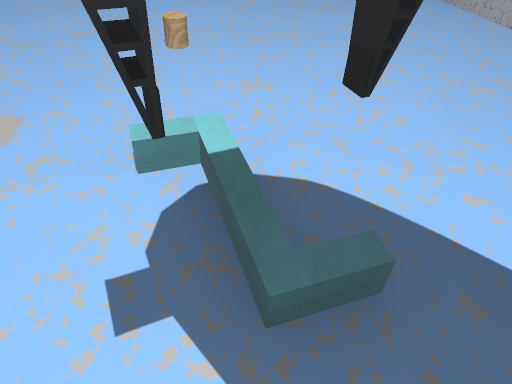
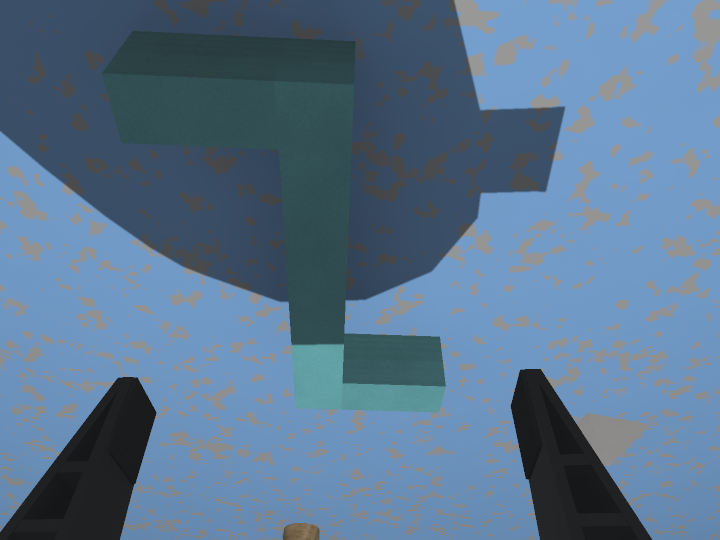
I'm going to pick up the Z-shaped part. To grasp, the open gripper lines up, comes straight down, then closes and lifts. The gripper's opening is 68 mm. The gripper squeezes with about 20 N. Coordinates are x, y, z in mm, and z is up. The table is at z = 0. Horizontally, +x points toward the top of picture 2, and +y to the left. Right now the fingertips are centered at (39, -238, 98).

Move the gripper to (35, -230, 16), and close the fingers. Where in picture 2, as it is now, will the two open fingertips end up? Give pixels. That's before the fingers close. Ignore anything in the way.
(201, 163) and (433, 155)

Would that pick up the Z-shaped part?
Yes
